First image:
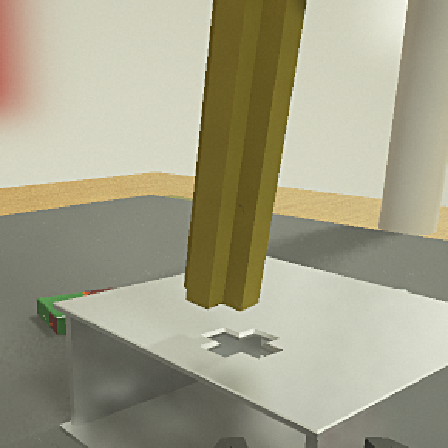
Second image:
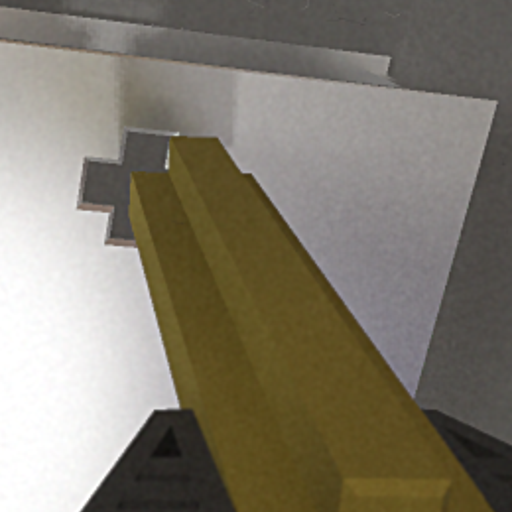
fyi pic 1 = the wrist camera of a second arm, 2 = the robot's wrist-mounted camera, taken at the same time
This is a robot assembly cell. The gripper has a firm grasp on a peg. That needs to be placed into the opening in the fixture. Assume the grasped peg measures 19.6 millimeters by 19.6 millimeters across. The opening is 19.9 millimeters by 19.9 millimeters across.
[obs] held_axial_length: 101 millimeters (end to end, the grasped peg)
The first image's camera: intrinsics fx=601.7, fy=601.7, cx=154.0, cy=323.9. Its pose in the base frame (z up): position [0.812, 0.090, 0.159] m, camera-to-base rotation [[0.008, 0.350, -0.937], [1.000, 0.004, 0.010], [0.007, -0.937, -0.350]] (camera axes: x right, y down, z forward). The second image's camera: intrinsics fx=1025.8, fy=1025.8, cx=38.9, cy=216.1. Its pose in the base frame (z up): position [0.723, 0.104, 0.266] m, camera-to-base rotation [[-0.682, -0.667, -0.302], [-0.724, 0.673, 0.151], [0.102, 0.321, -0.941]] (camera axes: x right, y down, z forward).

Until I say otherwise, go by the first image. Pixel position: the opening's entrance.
(240, 342)
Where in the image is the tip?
(219, 297)
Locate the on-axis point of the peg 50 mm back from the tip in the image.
(245, 101)
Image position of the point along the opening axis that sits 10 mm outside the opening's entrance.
(242, 307)
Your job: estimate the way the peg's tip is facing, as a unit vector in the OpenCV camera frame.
[-0.08, 0.90, 0.42]
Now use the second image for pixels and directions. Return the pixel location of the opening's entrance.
(140, 189)
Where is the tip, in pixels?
(189, 193)
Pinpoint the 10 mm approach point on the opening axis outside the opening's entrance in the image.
(152, 207)
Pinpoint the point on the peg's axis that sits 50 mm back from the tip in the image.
(247, 316)
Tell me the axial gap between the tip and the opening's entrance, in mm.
12.2 mm
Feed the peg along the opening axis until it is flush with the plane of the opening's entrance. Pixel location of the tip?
(172, 172)
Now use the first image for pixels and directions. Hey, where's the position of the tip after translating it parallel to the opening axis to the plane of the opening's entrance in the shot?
(217, 339)
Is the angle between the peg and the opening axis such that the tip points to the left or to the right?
left
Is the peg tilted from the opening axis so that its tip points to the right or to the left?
left
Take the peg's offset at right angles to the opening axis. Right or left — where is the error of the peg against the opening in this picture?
Left
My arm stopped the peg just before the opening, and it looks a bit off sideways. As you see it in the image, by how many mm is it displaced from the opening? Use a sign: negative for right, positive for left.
+6.2 mm
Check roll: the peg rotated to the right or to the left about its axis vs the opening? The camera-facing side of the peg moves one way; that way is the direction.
right
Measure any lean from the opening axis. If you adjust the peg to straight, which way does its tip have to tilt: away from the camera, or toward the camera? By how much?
Toward the camera, 4 degrees
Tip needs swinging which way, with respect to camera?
Toward the camera.
